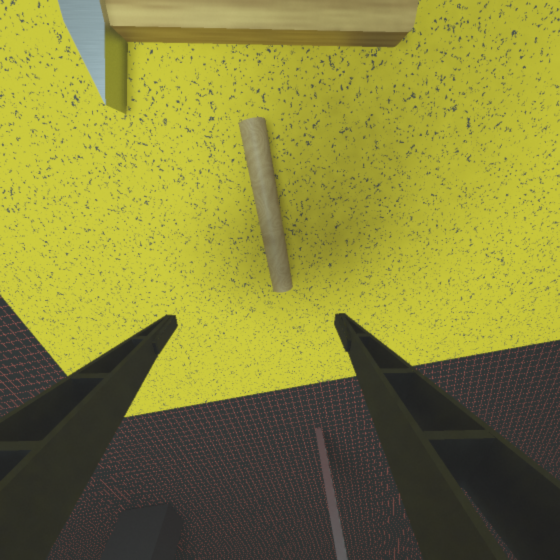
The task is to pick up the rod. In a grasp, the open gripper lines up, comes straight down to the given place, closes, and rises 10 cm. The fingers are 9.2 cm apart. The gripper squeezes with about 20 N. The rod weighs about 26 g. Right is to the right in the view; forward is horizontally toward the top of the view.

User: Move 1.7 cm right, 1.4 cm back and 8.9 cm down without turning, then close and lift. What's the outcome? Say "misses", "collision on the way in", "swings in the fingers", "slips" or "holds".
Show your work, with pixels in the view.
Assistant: Open fingertips: (233, 279) and (327, 279)
Their height above the table: 0.8 cm
Way in: clear.
The fingers overlap it by 1.2 cm from their tips.
Width at the pads: 2.0 cm
Once gripped, the pads press on it about 10° from head-on.
Weight: about 26 g
Center of mass: (269, 216), 6.1 cm horizontally from the middle of where it's gripped
The pads can hold that.
Answer: holds

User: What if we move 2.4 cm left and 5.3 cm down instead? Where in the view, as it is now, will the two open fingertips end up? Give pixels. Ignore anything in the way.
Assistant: (173, 282) and (288, 282)

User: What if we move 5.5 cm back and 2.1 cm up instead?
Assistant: (181, 417) and (333, 414)

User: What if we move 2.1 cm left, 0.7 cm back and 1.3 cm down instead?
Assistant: (154, 318) and (297, 316)

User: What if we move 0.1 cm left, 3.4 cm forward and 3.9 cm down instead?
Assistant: (188, 245) and (322, 245)

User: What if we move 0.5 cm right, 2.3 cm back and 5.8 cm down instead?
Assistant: (215, 304) and (320, 303)

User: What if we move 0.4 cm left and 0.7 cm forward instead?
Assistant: (167, 309) and (328, 308)

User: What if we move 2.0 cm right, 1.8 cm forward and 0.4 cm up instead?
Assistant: (205, 296) and (375, 295)
